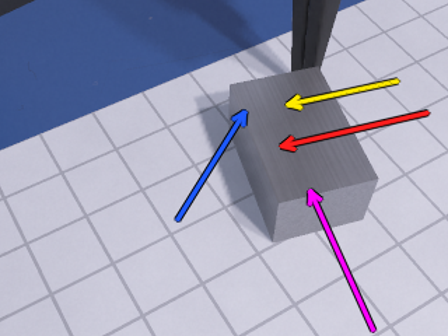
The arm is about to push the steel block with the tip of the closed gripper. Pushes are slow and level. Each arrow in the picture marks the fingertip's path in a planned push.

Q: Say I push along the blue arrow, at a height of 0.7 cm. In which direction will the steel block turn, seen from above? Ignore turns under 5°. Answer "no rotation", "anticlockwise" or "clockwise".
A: clockwise
